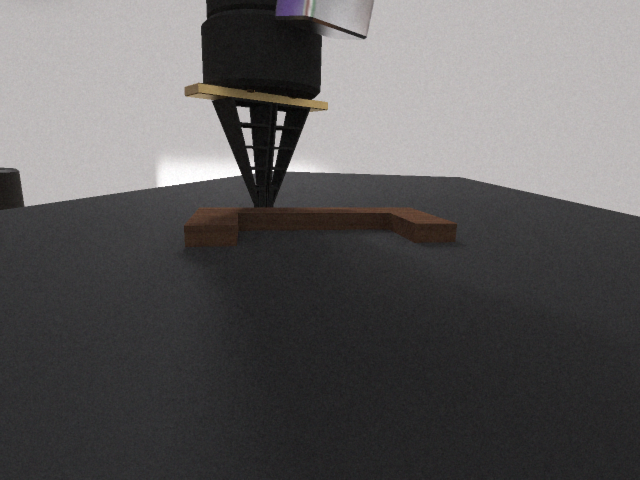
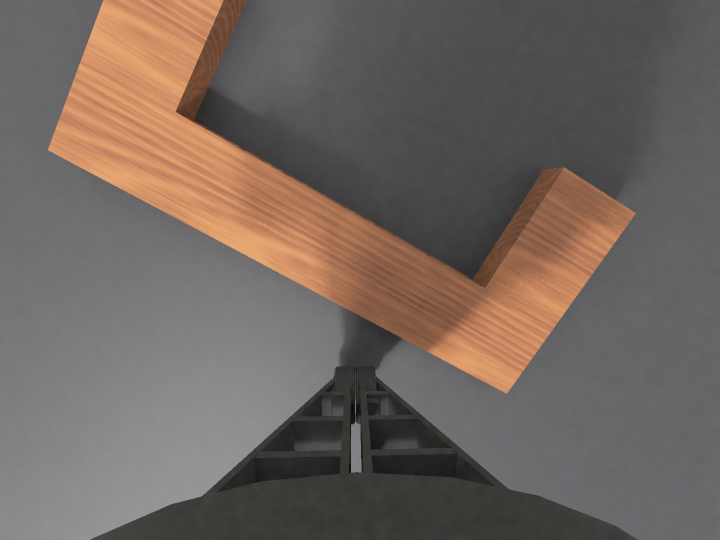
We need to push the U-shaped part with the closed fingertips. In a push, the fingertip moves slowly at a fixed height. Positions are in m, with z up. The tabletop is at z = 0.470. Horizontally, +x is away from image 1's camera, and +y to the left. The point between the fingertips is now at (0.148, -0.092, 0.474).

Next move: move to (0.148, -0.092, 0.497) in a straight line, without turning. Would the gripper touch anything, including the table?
No
